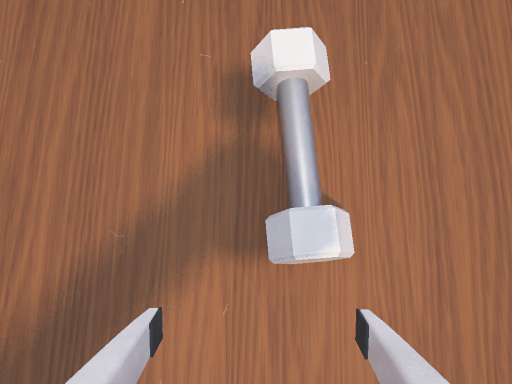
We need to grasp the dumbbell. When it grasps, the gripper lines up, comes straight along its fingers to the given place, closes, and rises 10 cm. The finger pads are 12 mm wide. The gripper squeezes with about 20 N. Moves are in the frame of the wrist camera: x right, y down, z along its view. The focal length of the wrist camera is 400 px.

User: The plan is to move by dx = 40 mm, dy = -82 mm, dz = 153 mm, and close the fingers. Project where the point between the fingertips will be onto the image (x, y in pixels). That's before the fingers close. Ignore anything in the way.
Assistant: [310, 148]

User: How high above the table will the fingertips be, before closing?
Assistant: 21 mm

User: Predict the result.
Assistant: It's held firmly, and lifts cleanly.
